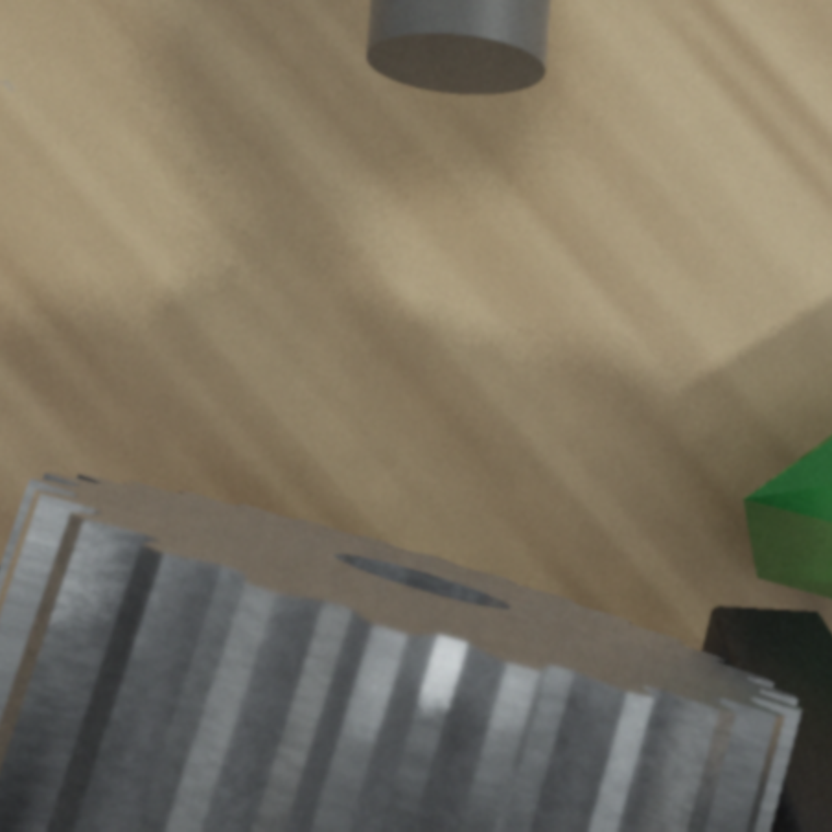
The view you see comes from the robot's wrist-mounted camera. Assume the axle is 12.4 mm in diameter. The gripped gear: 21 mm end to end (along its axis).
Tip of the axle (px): [456, 66]
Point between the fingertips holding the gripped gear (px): [382, 635]
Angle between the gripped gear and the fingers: 60°
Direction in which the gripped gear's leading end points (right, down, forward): [0.29, -0.95, 0.10]
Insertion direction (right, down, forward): [0.07, -1.00, 0.03]
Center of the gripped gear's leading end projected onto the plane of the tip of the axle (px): [458, 76]
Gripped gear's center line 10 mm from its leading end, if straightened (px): [412, 724]

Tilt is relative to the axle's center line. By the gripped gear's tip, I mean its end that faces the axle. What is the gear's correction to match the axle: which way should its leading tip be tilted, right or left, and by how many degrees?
Left, 13 degrees

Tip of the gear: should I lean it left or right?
Left.

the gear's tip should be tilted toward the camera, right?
yes

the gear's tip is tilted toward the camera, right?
no

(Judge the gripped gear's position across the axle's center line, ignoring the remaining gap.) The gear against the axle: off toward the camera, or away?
away

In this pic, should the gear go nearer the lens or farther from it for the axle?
Nearer

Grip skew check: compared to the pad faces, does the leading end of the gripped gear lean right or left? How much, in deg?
13° right
